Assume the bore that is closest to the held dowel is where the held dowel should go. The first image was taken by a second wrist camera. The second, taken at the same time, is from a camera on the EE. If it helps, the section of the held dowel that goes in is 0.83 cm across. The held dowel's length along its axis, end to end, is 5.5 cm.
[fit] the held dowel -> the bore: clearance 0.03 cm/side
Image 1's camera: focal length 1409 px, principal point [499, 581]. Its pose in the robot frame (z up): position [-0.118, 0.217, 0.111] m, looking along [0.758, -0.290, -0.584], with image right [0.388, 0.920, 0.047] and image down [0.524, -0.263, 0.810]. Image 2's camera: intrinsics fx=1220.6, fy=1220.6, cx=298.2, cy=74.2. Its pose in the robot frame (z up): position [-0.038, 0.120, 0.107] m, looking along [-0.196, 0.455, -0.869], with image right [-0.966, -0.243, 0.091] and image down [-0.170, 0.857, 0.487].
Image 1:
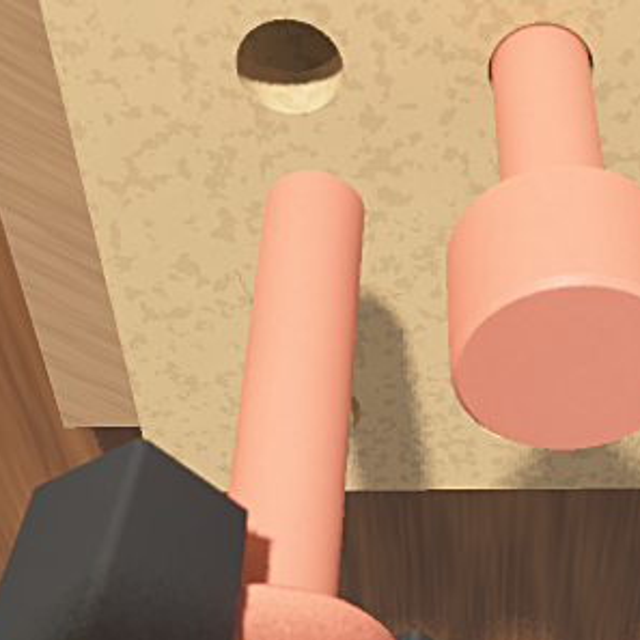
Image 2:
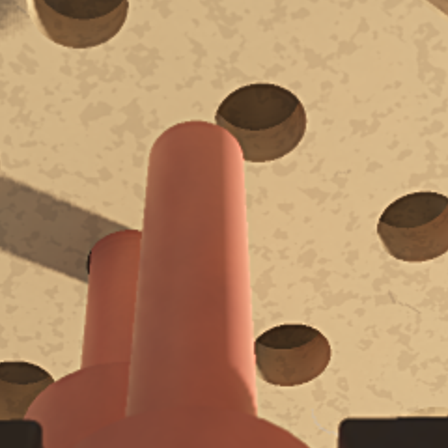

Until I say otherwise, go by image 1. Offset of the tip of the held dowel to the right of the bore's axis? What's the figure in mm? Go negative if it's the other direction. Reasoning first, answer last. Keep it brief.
Tip at [316, 199], bore at [289, 67]
Gap along the axis ≈ 9.0 mm
Pushed straight in, it lands at [319, 132]
Its miss has a component of 32.8 px right
Scale that way ≈ 11.89 px/mm
Offset = 32.8 / 11.89 = 2.8 mm
So: +2.8
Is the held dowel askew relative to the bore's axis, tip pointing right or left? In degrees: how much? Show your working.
Tip at [316, 199]
30 mm back along its center line: [287, 492]
If it were straight, that would be at [303, 475]
The difference has a component of 15.5 px left
At about 14.14 px/mm, that's 15.5 / 14.14 = 1.1 mm
Its back end leans asin(1.1 / 30) = 2° that way, so its tip points right
So: 2 degrees right
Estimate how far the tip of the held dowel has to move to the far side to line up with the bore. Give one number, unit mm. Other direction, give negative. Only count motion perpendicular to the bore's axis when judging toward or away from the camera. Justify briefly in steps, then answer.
Image 1: tip at [316, 199], bore at [289, 67]
Image 2: tip at [196, 155], bore at [260, 123]
Let g be the gap along the axis, d the offset away from image 1's camera, and s the offset to the right in image 1
s ≈ 2.8 mm
In image 1 it looks 10.1 mm out along the axis: 0.57 g + 0.82 d - 0.02 s = 10.1
In image 2 it looks 2.1 mm out along the axis: 0.53 g - 0.66 d + 0.53 s = 2.1
Solving: g = 8.9 mm, d = 6.2 mm
So: -6.2
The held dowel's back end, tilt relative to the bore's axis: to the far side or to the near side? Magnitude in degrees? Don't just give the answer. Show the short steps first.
Tip at [316, 199]
30 mm back along its center line: [287, 492]
If it were straight, that would be at [303, 475]
The difference has a component of 18.9 px to the far side
At about 8.96 px/mm, that's 18.9 / 8.96 = 2.1 mm
Its back end leans asin(2.1 / 30) = 4° that way, so its tip points to the near side
So: 4 degrees to the far side
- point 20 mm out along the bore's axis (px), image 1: [279, 226]
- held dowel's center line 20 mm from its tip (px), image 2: [194, 286]
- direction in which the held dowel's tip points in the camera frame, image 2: [-0.07, -0.42, 0.90]
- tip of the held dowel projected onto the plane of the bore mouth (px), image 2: [194, 104]
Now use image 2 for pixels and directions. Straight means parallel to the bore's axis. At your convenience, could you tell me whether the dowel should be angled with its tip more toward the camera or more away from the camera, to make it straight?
Toward
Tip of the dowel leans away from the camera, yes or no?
Yes
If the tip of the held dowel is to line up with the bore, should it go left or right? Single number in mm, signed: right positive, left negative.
+6.1
